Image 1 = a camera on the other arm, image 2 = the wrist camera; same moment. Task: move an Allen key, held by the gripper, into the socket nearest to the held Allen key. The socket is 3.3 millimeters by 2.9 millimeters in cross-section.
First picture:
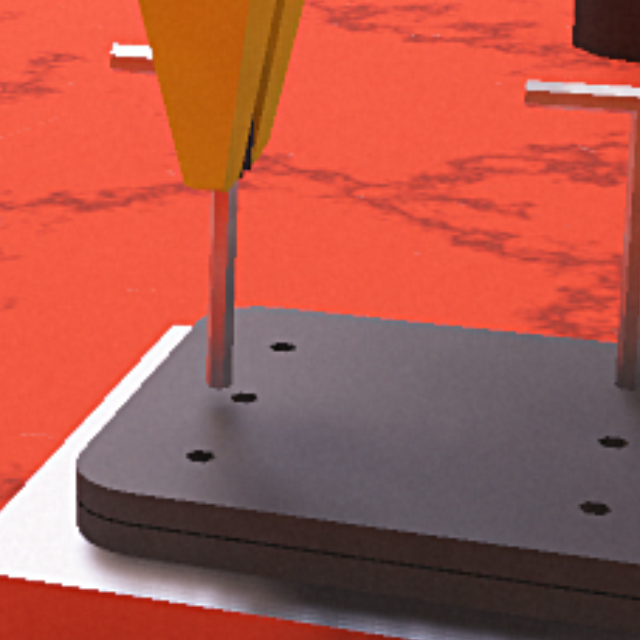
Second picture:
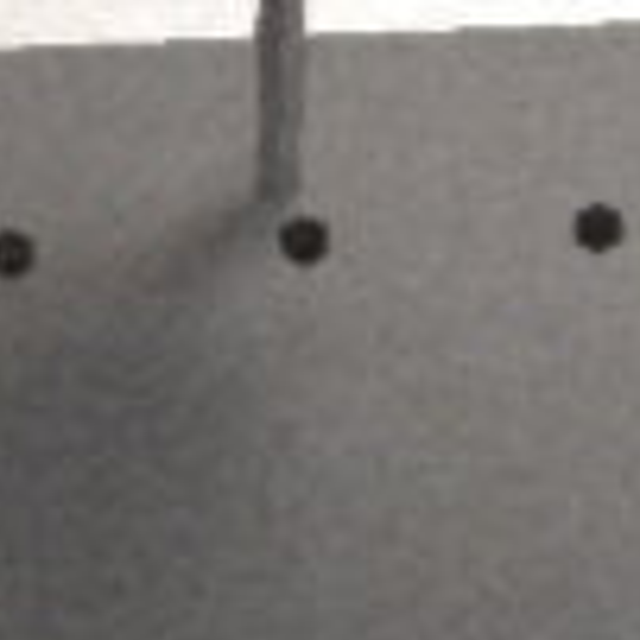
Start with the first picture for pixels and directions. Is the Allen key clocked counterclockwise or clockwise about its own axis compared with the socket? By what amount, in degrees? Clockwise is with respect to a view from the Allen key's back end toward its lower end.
Hard to tell from this view: somewhere between 5° clockwise and 24° counterclockwise. I'd look again from closer, or from another side.

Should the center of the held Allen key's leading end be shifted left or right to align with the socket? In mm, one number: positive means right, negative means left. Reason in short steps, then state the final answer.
Lower end at (218, 384), socket at (244, 398)
Gap along the axis ≈ 1.9 mm
Pushed straight in, it lands at (218, 400)
Its miss has a component of 25.9 px left
Scale that way ≈ 8.93 px/mm
Offset = 25.9 / 8.93 = 2.9 mm
=> +2.9

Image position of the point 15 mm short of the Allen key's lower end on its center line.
(222, 258)

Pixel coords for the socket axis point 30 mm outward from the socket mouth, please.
(247, 138)

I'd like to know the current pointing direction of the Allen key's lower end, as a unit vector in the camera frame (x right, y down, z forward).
[0.00, 0.96, 0.29]

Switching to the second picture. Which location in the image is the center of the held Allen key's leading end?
(276, 182)

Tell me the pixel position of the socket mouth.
(304, 240)

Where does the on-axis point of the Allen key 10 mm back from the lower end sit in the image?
(279, 88)

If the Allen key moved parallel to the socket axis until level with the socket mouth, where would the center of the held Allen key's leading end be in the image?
(274, 199)
